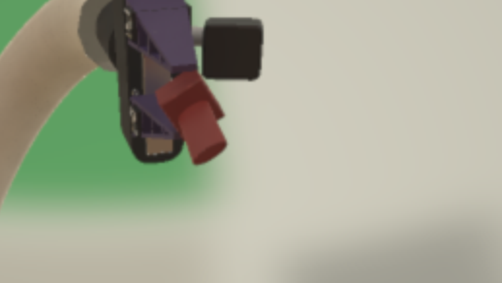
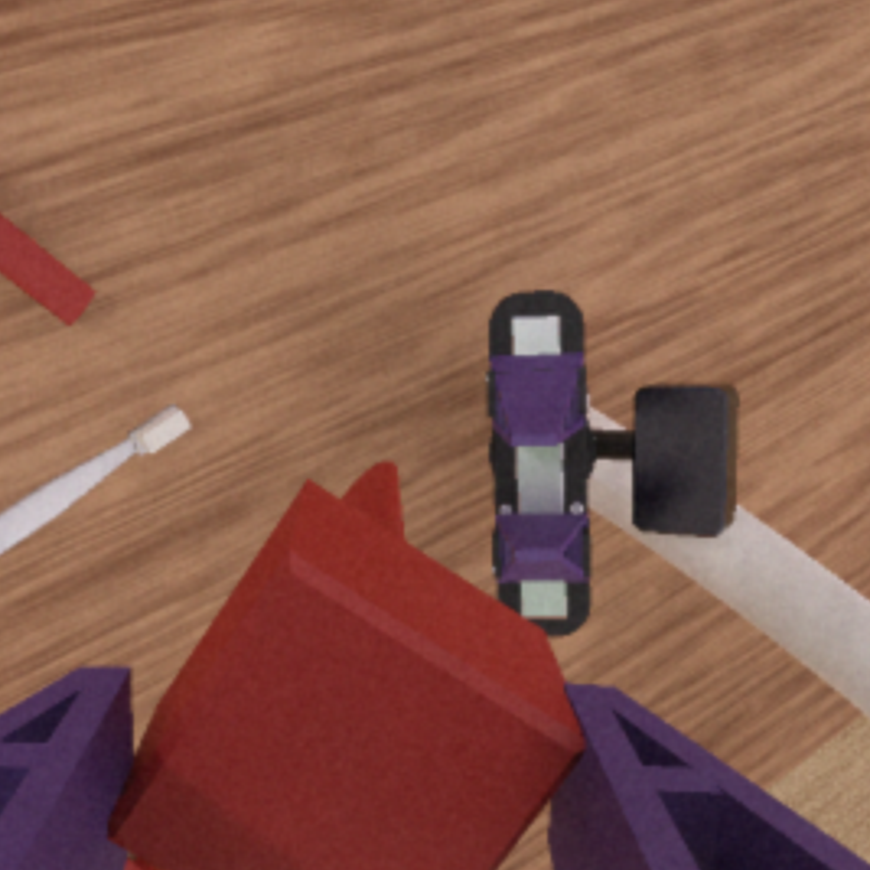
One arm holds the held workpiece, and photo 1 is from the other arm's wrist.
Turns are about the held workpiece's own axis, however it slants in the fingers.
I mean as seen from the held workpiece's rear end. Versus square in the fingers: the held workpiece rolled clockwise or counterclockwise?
clockwise
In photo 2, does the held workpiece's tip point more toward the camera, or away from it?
away
